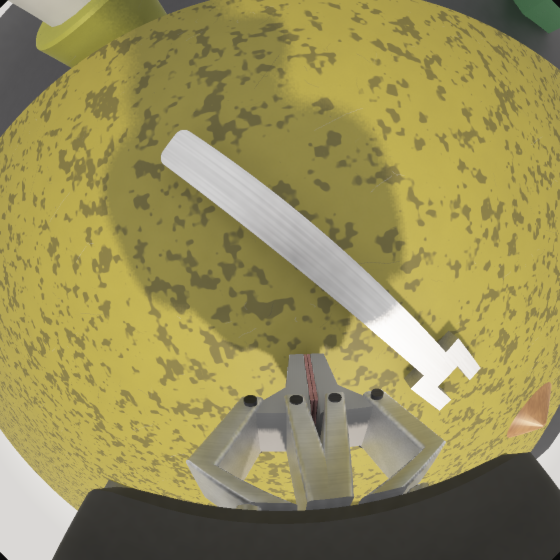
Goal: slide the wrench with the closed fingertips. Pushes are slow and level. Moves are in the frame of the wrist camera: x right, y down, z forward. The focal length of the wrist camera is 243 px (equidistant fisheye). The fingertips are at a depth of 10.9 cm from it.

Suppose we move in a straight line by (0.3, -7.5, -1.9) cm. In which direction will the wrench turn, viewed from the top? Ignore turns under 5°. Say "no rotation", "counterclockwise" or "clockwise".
clockwise

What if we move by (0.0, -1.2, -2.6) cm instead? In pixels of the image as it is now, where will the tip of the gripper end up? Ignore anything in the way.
(313, 370)
